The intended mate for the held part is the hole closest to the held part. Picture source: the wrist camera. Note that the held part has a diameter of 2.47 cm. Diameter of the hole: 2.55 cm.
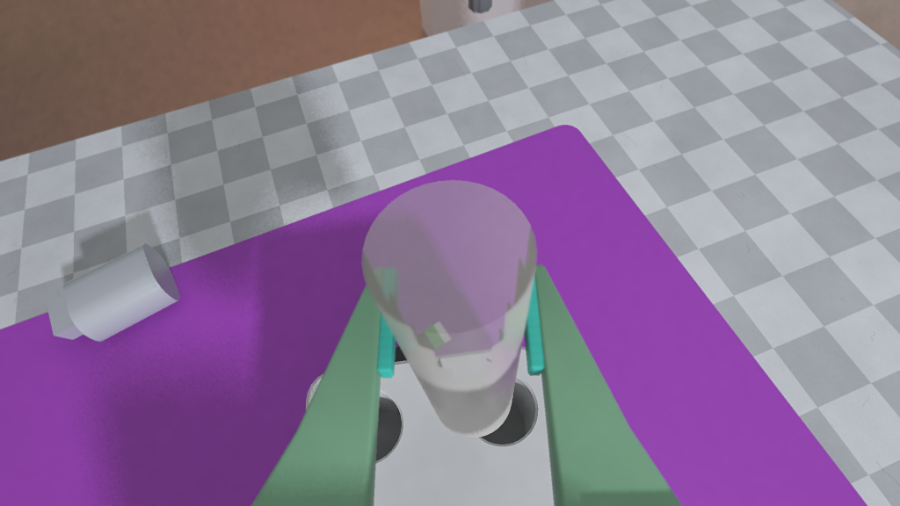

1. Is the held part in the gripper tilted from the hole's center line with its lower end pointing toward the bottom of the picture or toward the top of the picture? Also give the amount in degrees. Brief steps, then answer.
Lower end at (472, 396)
50 mm back along its center line: (464, 347)
If it were straight, that would be at (470, 347)
The difference has a component of 0.3 px toward the bottom of the picture
At about 4.36 px/mm, that's 0.3 / 4.36 = 0.1 mm
Its upper end leans asin(0.1 / 50) = 0° that way
Answer: 0°
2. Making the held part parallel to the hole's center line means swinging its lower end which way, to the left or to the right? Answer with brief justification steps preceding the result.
Lower end at (472, 396)
50 mm back along its center line: (464, 347)
If it were straight, that would be at (470, 347)
The difference has a component of 6.5 px to the left
At about 4.49 px/mm, that's 6.5 / 4.49 = 1.4 mm
Its upper end leans asin(1.4 / 50) = 2° that way, so its lower end points to the right
Answer: left
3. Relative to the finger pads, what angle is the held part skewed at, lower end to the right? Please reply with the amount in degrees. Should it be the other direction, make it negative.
3
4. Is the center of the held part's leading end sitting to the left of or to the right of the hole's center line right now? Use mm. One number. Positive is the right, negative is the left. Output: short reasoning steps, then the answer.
Lower end at (472, 396), hole at (500, 407)
Gap along the axis ≈ 27.7 mm
Pushed straight in, it lands at (472, 413)
Its miss has a component of 28.1 px to the left
Scale that way ≈ 2.73 px/mm
Offset = 28.1 / 2.73 = 10.3 mm
Answer: -10.3
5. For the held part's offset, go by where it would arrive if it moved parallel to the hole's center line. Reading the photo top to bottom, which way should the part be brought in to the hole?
Toward the top
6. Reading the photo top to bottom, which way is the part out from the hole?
Toward the bottom
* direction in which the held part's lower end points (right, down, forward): [0.08, 0.48, 0.87]
